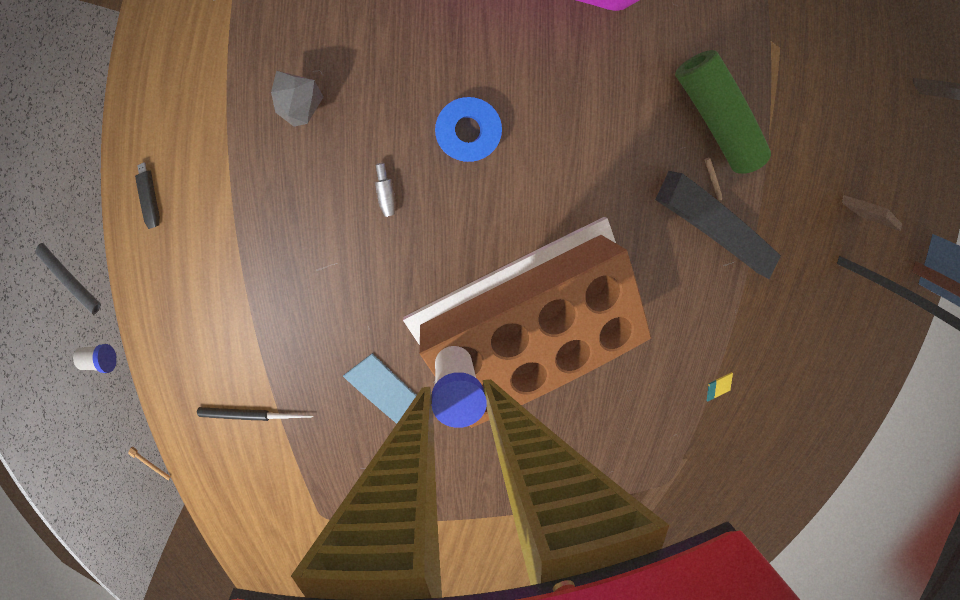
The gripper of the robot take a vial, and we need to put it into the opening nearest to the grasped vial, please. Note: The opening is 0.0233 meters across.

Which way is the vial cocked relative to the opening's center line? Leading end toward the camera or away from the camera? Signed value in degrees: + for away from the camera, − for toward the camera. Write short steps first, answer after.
If it were straight, the vial would be seen about 33° from end-on
It's seen about 24° from end-on
Its rear end leans 33 - 24 = 9° toward the camera, so its leading end points away from the camera
So: 9
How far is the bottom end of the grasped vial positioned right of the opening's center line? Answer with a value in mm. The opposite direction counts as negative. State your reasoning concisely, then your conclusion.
Leading end at [453, 362], opening at [463, 364]
Gap along the axis ≈ 1.6 mm
Pushed straight in, it lands at [453, 360]
Its miss has a component of 9.6 px left
Scale that way ≈ 1.67 px/mm
Offset = 9.6 / 1.67 = 5.7 mm
So: -5.7
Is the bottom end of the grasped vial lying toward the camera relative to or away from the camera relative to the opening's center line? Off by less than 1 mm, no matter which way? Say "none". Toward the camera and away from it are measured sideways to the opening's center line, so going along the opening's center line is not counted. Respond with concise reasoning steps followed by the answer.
Leading end at [453, 362], opening at [463, 364]
Gap along the axis ≈ 1.6 mm
Pushed straight in, it lands at [453, 360]
Its miss has a component of 4.8 px toward the camera
Scale that way ≈ 1.4 px/mm
Offset = 4.8 / 1.4 = 3.4 mm
So: Toward
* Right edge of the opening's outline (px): [482, 361]
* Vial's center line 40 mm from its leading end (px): [457, 394]
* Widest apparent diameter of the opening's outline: 39 px
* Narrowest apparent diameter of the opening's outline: 32 px
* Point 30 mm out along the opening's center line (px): [468, 394]
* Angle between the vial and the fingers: 1°
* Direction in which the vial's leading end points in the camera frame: [-0.12, -0.25, 0.96]
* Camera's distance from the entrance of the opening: 22.9 cm
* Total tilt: 8°
